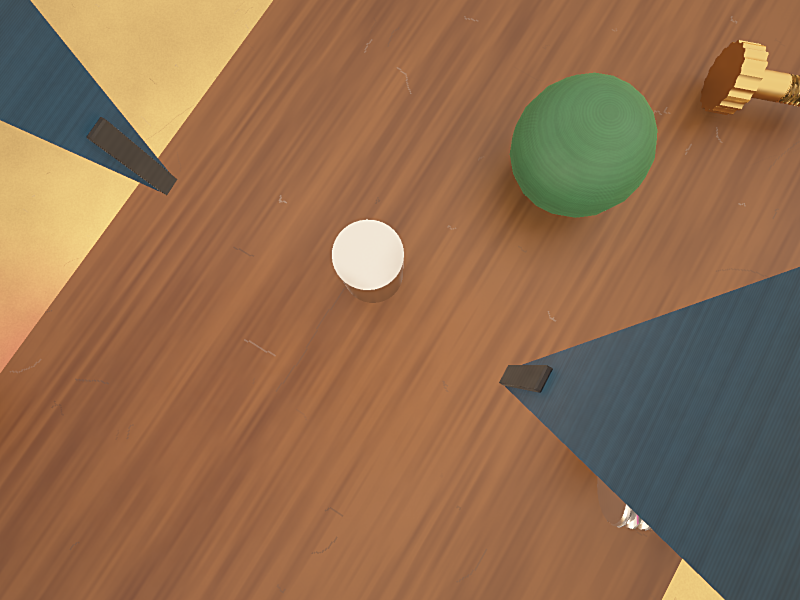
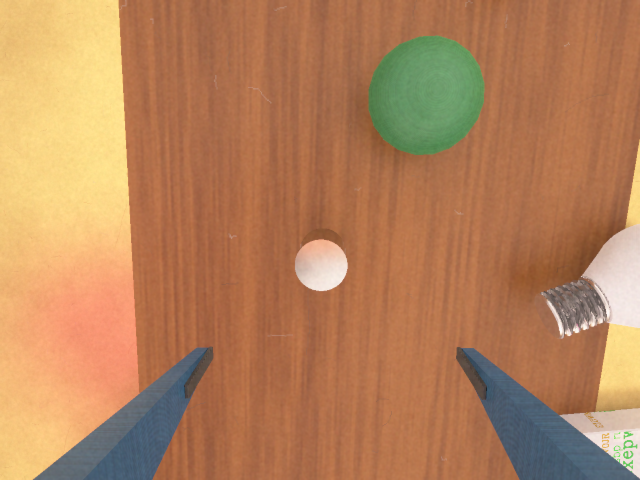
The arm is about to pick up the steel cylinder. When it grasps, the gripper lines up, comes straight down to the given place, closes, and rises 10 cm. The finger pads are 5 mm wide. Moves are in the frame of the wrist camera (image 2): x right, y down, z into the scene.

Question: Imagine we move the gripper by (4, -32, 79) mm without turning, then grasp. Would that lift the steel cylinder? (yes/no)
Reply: yes

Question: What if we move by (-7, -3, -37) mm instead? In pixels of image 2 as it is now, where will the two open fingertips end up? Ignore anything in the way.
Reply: (158, 374) and (472, 375)

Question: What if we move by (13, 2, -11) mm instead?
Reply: (242, 366) and (504, 367)

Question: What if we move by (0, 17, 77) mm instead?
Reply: (247, 346) and (411, 346)

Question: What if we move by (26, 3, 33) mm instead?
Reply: (288, 339) and (490, 339)
